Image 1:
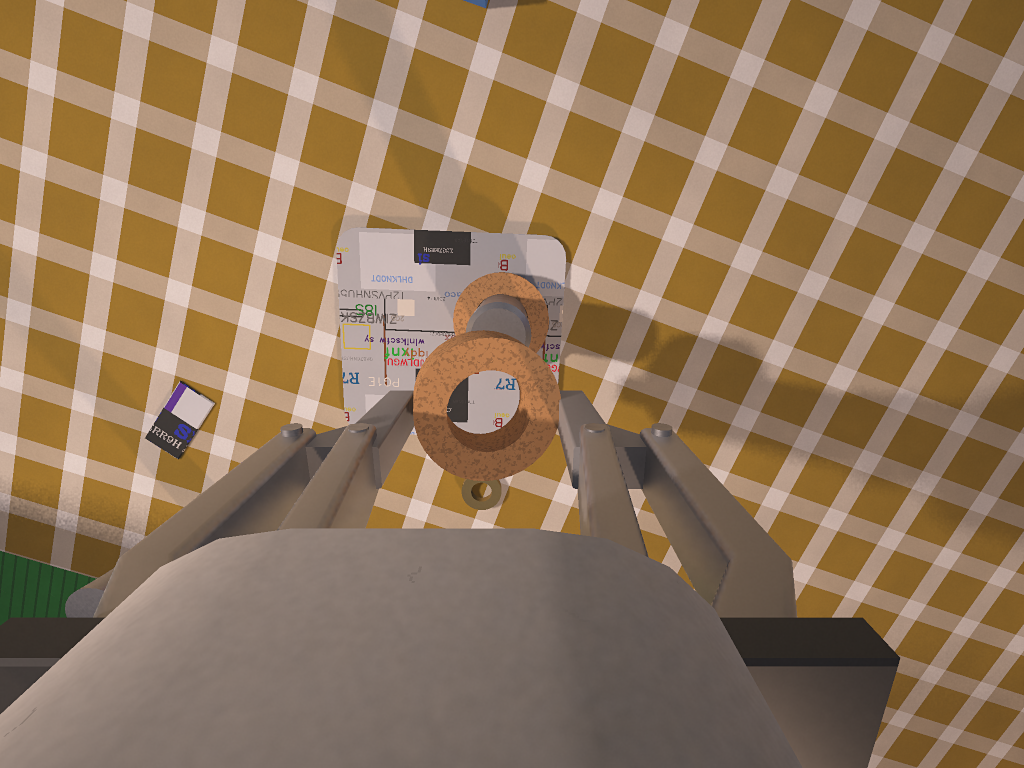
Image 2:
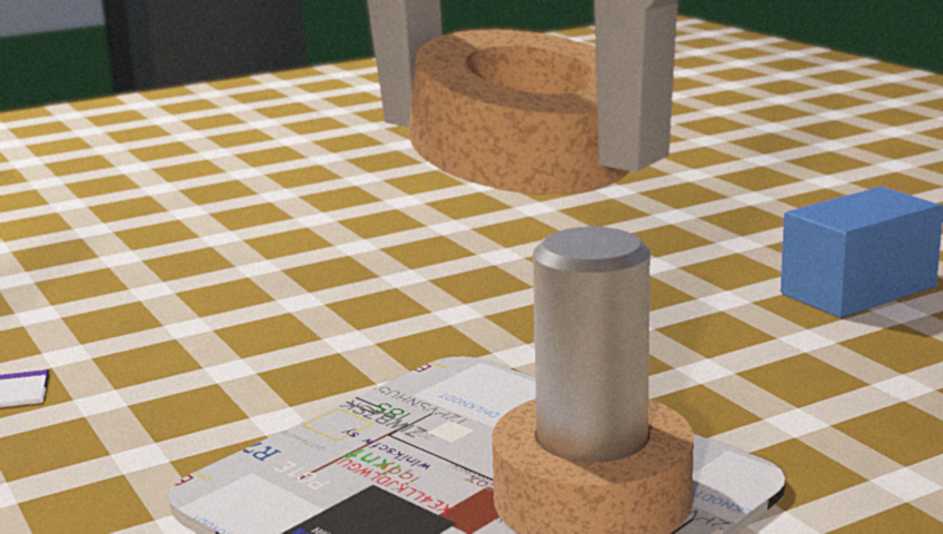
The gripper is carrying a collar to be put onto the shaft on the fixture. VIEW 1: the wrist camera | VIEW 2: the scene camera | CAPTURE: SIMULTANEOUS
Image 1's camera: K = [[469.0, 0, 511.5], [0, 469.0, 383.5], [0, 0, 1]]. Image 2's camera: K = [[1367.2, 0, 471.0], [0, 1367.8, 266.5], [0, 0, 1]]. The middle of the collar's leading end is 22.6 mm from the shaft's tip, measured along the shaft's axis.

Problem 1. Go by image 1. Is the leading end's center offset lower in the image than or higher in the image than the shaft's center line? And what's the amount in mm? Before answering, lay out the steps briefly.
Leading end at (482, 397), shaft at (498, 336)
Gap along the axis ≈ 22.6 mm
Pushed straight on, it lands at (486, 380)
Its miss has a component of 44.1 px toward the bottom of the picture
Scale that way ≈ 2.79 px/mm
Offset = 44.1 / 2.79 = 15.8 mm
Answer: Lower, 15.8 mm
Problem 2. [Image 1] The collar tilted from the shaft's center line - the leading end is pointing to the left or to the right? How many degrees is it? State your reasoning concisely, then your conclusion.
Leading end at (482, 397)
10 mm back along its center line: (486, 406)
If it were straight, that would be at (479, 406)
The difference has a component of 6.8 px to the right
At about 3.45 px/mm, that's 6.8 / 3.45 = 2.0 mm
Its tail end leans asin(2.0 / 10) = 12° that way, so its leading end points to the left
Answer: Left, 12°
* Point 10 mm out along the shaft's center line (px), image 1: (497, 340)
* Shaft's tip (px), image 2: (591, 242)
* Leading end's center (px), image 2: (520, 146)
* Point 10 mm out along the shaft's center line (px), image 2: (591, 193)
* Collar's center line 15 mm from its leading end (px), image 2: (531, 69)
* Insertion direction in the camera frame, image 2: [0.04, 0.94, 0.35]
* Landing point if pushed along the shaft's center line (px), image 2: (523, 260)
